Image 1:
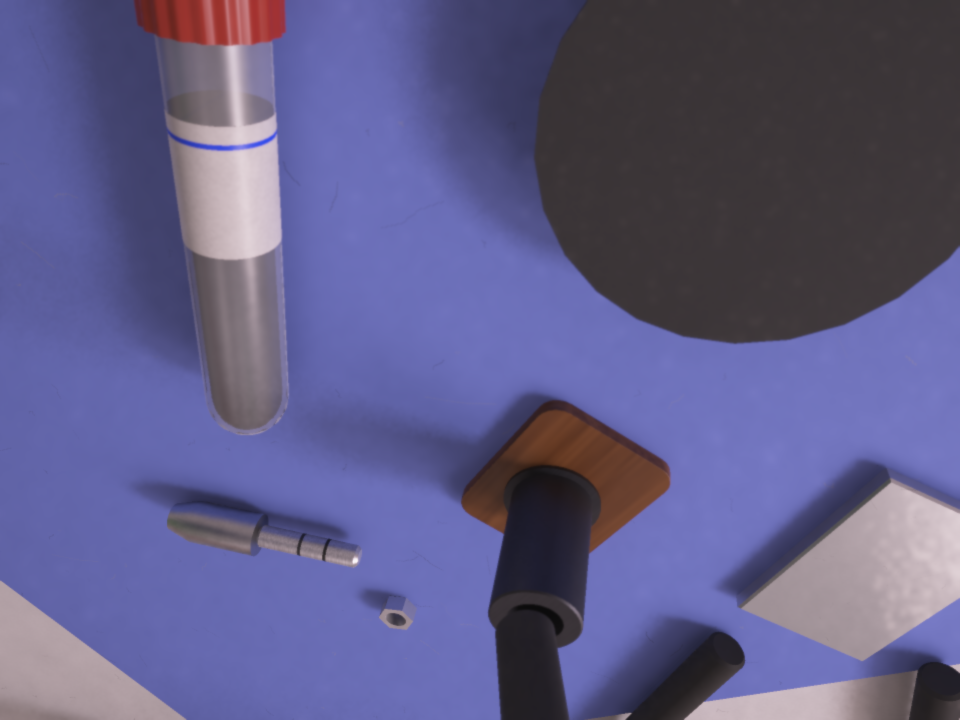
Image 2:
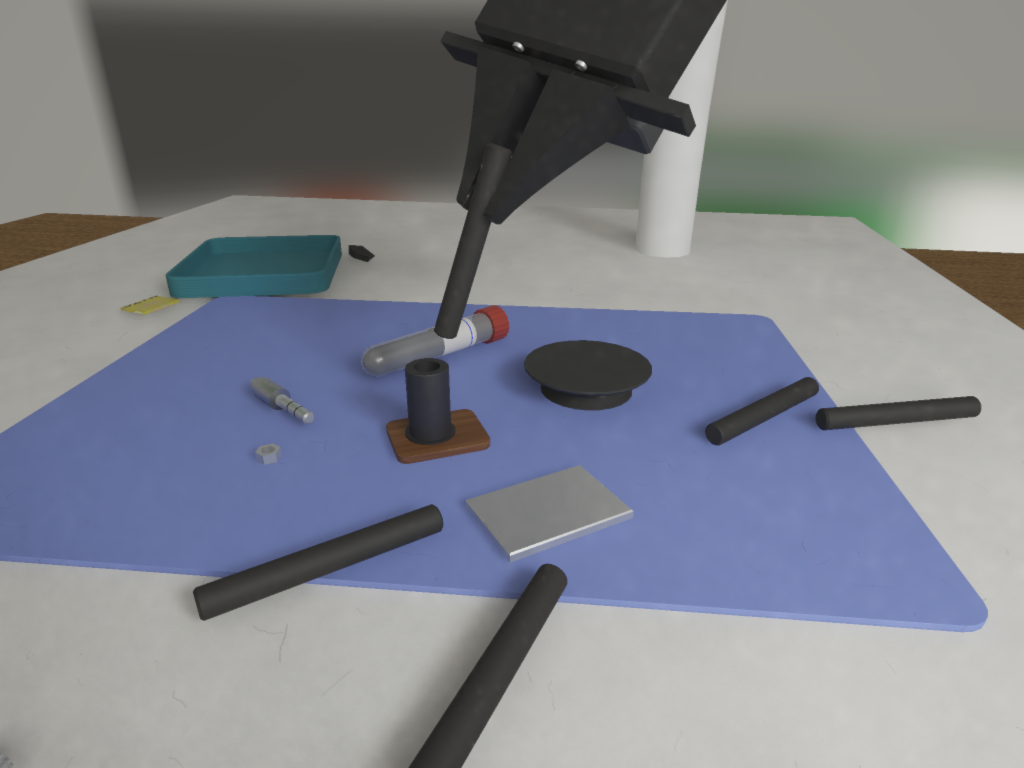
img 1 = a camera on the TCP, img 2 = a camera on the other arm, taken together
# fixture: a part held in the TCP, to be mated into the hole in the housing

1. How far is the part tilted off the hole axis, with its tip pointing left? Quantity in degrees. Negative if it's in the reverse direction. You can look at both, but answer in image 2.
18
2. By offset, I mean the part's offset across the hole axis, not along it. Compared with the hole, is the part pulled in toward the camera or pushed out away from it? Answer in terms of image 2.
Pushed out
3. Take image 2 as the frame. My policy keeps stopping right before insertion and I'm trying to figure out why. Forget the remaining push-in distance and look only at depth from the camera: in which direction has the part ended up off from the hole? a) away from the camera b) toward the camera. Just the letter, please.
a
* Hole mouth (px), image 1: [534, 622]
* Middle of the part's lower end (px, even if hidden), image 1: [524, 629]
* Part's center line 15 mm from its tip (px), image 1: [531, 694]
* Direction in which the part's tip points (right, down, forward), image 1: [-0.03, -0.40, 0.92]
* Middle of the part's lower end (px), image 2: [444, 334]
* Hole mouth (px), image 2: [426, 366]
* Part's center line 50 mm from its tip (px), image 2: [474, 233]
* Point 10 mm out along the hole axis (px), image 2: [425, 346]
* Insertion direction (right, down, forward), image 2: [-0.01, 0.90, 0.43]
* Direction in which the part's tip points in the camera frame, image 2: [-0.30, 0.87, 0.38]
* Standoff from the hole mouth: 11.2 mm
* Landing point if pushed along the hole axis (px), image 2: [445, 356]
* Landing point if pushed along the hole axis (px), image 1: [531, 580]
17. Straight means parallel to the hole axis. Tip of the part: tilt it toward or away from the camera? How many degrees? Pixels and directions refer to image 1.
Toward, 13°
